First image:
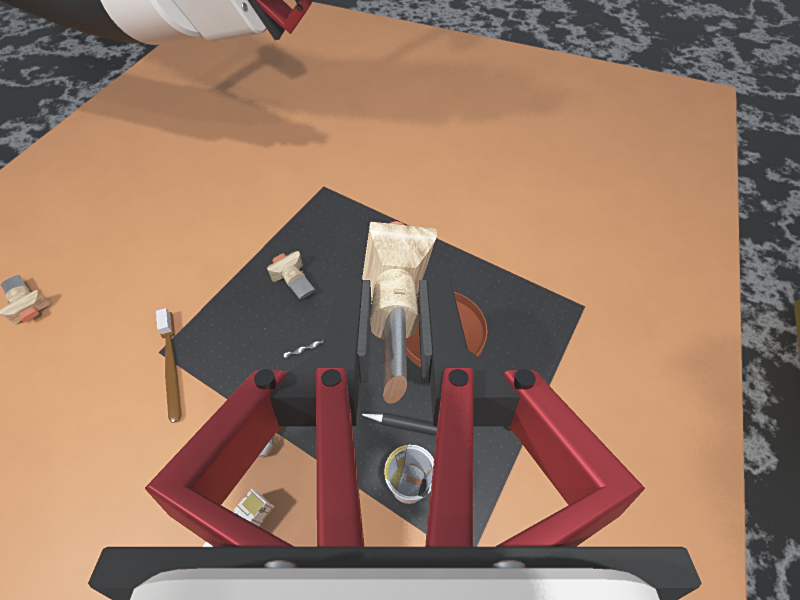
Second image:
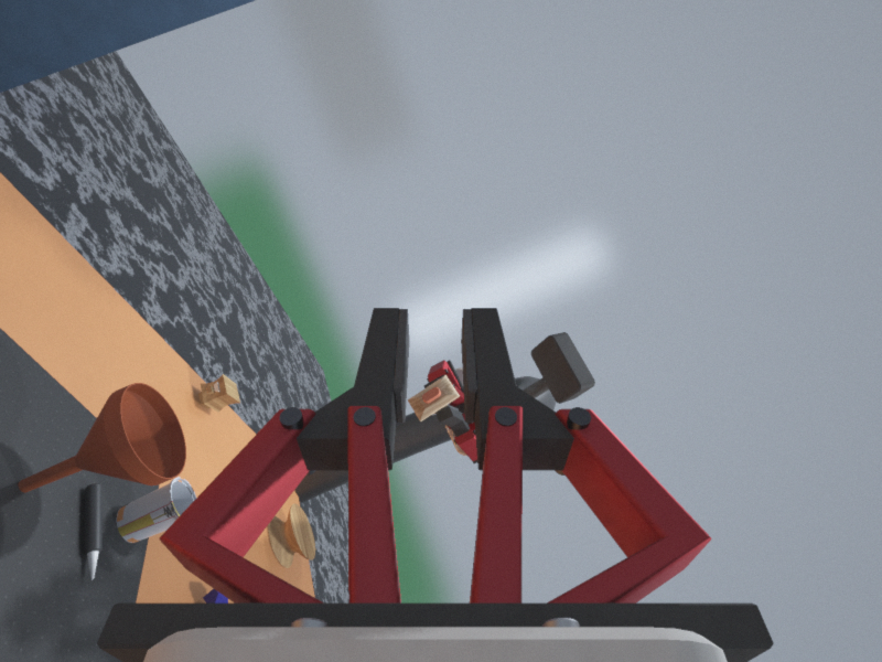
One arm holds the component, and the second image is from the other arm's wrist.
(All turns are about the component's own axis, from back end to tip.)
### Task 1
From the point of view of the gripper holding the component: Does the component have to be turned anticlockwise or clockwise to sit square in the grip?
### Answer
Anticlockwise
